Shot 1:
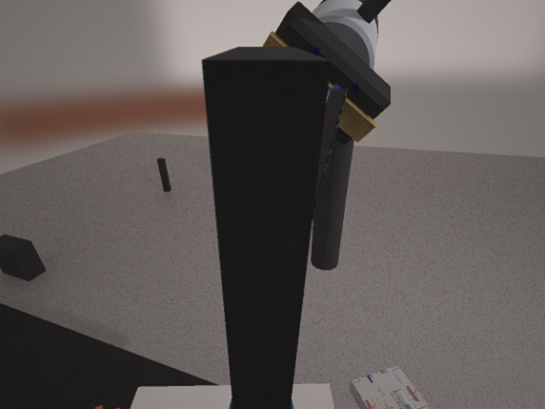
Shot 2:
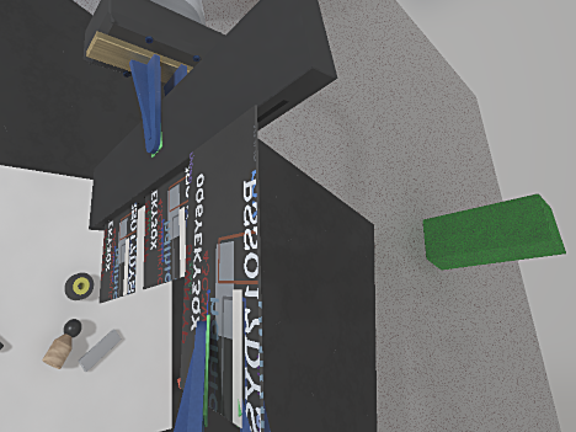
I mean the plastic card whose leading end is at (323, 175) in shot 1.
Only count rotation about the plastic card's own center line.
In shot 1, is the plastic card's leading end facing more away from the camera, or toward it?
toward
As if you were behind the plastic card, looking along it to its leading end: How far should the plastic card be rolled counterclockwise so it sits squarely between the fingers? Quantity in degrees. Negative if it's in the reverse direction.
26
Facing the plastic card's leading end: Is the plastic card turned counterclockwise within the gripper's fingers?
yes
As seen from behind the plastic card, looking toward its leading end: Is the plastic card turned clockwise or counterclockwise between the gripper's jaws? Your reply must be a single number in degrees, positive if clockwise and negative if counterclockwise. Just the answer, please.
26
